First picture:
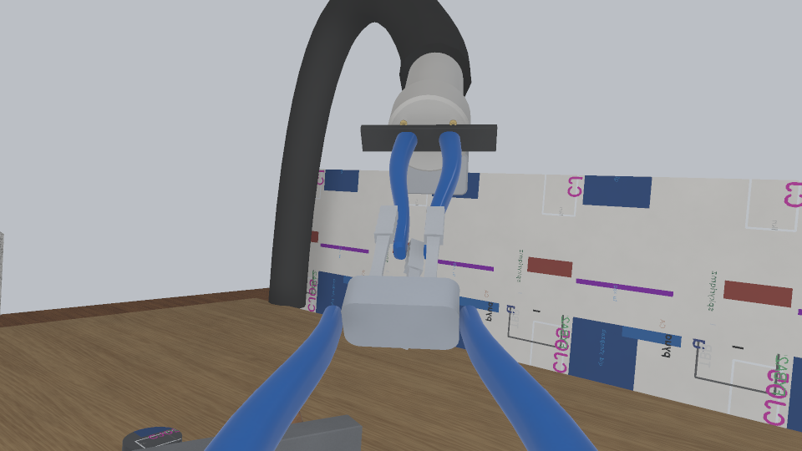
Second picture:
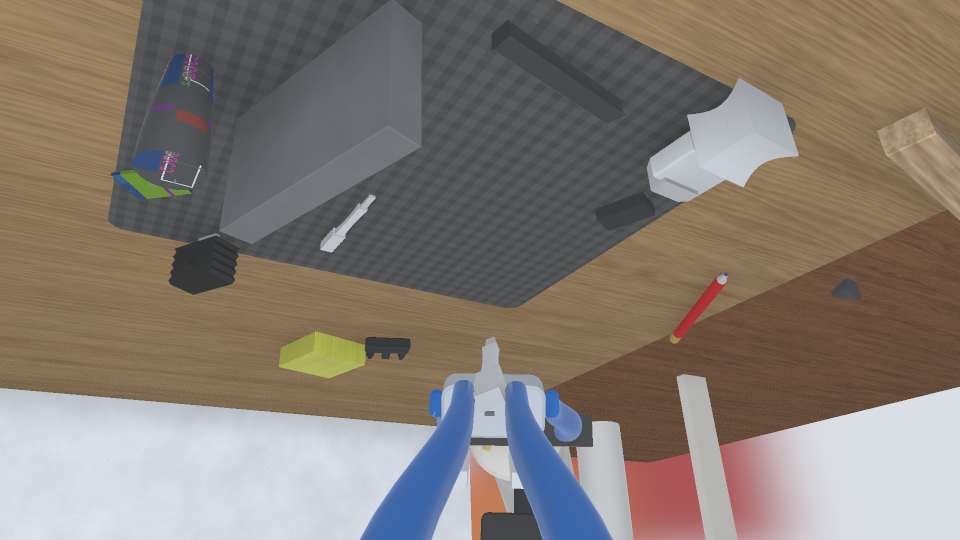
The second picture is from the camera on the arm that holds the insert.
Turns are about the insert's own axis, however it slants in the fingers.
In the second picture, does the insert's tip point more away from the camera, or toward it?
away

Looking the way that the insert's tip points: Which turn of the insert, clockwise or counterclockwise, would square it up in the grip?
clockwise

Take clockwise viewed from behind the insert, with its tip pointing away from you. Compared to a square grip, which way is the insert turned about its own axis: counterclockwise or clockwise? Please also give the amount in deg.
counterclockwise, 23°

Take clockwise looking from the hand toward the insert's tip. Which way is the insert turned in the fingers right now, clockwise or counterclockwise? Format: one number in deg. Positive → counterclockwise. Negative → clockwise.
23
